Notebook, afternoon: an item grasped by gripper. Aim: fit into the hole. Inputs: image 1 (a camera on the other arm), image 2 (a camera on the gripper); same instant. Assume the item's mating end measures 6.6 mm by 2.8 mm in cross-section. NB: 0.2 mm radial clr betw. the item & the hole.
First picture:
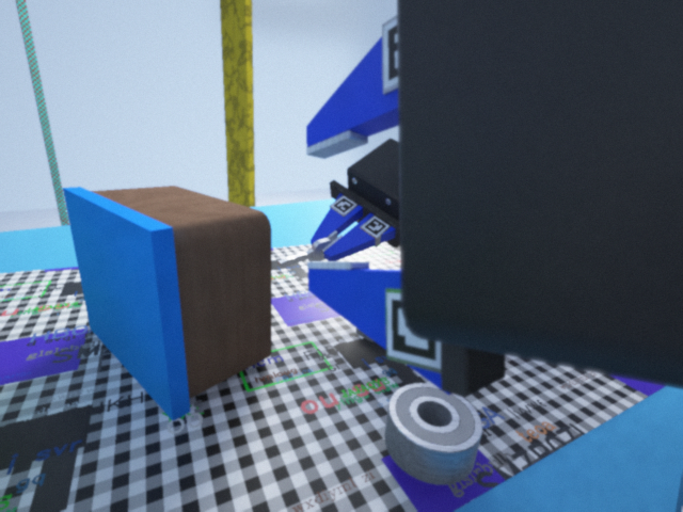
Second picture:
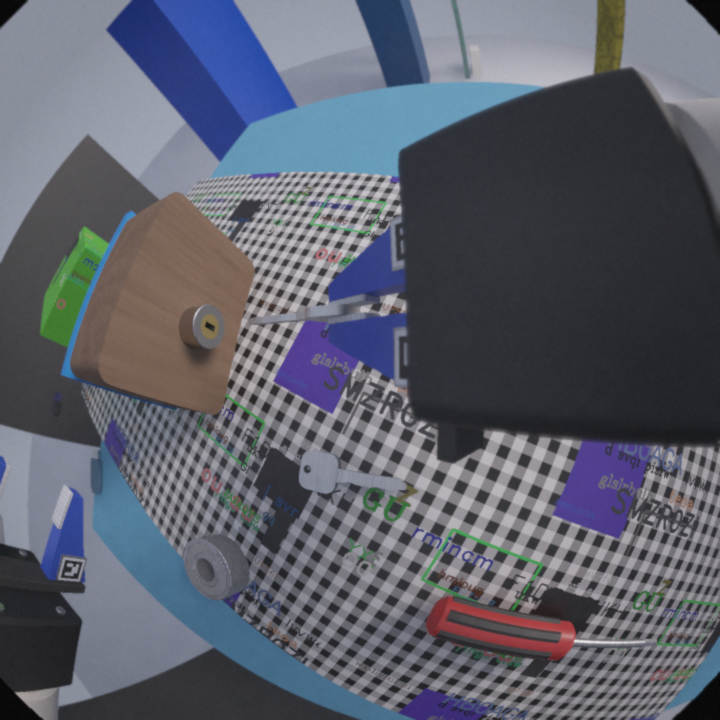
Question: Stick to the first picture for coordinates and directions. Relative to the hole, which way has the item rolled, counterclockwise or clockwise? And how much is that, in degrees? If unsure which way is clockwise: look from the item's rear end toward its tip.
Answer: counterclockwise, 19°

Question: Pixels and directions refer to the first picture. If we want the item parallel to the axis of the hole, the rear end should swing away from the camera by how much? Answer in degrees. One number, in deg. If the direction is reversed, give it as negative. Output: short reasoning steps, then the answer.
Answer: Tip at [279, 263]
30 mm back along its center line: [310, 253]
If it were straight, that would be at [311, 253]
The difference has a component of 0.6 px farther from the camera
At about 0.94 px/mm, that's 0.6 / 0.94 = 0.6 mm
Its rear end leans asin(0.6 / 30) = 1° that way, so its tip points closer to the camera
=> -1

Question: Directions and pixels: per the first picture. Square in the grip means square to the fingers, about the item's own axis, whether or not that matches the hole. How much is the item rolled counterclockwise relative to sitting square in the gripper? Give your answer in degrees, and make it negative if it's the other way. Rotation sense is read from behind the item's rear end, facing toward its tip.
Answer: 0

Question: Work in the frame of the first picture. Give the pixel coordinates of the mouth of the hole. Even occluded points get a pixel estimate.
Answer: [243, 275]

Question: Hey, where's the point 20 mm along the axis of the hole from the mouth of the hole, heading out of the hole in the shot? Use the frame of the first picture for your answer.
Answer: [269, 268]

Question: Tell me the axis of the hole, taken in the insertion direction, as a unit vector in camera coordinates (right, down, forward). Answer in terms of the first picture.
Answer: [-0.64, 0.21, -0.73]

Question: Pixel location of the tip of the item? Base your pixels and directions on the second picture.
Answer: [250, 321]

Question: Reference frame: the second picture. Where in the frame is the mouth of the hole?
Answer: [209, 326]

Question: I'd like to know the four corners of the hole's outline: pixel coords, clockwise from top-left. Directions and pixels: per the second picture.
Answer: [206, 321], [215, 326], [213, 332], [204, 326]

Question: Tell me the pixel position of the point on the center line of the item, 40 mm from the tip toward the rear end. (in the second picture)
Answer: [332, 313]

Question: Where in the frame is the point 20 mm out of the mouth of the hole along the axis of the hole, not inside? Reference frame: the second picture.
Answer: [238, 324]

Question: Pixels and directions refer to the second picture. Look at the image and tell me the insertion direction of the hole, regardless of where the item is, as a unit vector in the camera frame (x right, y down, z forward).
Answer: [-0.95, 0.01, 0.33]

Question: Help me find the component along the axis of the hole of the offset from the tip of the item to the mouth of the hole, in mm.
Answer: 27.8 mm

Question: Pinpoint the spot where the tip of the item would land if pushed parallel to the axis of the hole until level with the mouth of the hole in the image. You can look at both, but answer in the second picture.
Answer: [208, 325]

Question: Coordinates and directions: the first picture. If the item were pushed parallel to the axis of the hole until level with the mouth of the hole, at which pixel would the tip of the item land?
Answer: [243, 273]
